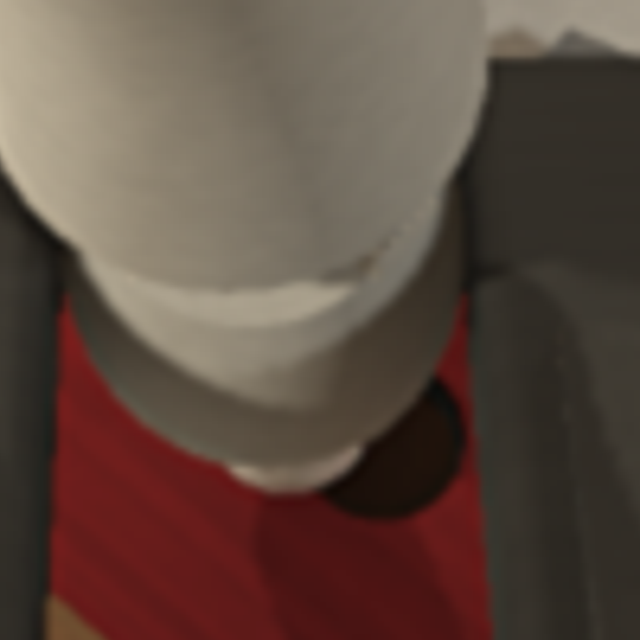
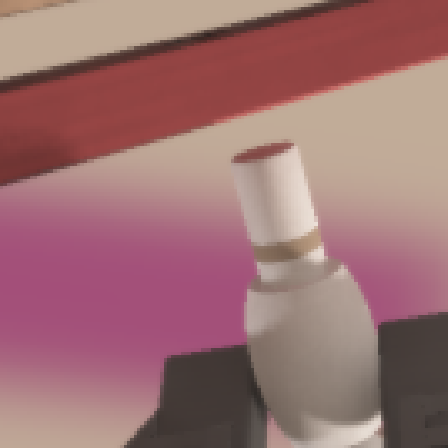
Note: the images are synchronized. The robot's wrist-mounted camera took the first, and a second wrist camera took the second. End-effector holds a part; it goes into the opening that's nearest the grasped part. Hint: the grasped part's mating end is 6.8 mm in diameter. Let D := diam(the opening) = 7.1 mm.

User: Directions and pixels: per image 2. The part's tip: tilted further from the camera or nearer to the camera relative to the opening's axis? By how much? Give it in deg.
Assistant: 4.0° nearer

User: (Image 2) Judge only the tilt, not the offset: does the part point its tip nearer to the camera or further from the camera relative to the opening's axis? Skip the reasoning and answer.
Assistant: Nearer

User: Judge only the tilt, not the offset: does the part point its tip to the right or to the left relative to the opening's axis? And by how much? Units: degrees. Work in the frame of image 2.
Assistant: 2.1° left

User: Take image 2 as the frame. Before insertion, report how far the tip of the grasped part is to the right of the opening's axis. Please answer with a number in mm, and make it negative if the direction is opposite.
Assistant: 4

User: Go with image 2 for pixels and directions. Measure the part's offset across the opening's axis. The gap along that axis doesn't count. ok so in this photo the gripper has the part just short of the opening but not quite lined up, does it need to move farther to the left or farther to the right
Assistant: farther to the left

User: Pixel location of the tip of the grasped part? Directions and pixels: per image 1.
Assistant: (287, 409)

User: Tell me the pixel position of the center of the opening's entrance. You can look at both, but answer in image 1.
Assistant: (381, 437)

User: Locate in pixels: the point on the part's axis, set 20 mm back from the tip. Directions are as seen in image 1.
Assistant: (265, 267)

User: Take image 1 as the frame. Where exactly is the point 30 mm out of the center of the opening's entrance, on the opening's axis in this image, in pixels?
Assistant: (403, 292)

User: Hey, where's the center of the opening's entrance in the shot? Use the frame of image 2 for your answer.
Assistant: (212, 108)

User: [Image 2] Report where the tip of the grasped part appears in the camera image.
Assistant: (262, 152)

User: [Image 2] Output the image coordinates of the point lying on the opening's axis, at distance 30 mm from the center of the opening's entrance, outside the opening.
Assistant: (278, 397)

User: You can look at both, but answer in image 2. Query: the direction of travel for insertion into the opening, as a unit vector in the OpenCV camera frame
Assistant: [-0.21, -0.97, -0.12]

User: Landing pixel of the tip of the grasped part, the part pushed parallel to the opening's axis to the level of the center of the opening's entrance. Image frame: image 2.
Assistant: (250, 99)

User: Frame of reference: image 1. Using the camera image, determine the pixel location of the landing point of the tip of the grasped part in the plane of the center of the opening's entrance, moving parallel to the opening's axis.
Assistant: (288, 428)
